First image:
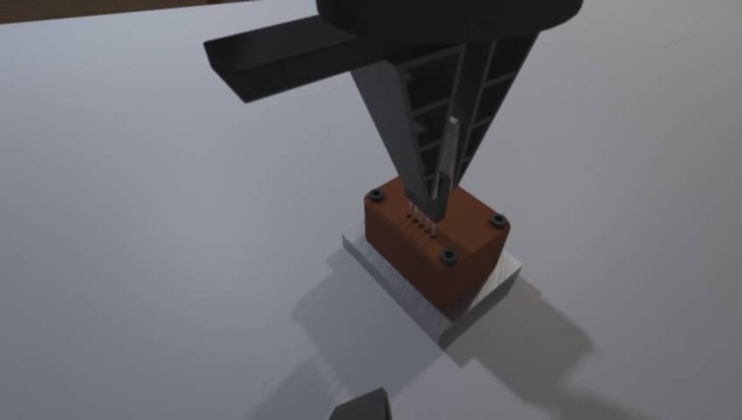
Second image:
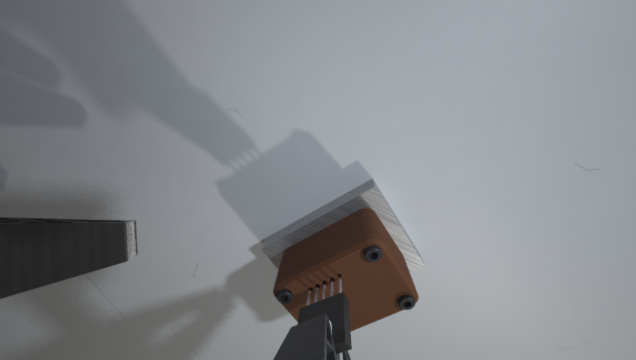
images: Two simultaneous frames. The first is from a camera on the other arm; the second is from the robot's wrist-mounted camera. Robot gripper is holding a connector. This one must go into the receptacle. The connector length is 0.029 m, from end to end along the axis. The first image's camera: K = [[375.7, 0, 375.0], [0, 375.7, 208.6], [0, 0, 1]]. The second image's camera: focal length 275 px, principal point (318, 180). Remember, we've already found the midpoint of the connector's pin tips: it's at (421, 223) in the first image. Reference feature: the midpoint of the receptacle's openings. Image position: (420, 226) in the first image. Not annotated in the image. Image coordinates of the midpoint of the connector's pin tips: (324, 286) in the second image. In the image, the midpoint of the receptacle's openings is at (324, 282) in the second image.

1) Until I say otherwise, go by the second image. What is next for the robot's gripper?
Turn the connector 4° counterclockwise, as seen from its tail end. Then guide it straight in.

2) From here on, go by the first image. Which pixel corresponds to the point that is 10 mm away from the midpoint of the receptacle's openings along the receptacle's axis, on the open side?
(422, 208)

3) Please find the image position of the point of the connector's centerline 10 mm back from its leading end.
(423, 205)

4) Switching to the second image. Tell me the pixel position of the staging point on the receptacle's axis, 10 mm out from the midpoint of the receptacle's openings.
(323, 302)

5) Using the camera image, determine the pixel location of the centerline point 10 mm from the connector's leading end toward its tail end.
(323, 305)

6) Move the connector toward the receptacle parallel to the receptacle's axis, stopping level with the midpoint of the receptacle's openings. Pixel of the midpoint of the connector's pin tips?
(324, 283)

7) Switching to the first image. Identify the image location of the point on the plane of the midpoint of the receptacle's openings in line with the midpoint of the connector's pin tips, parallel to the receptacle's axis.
(421, 225)
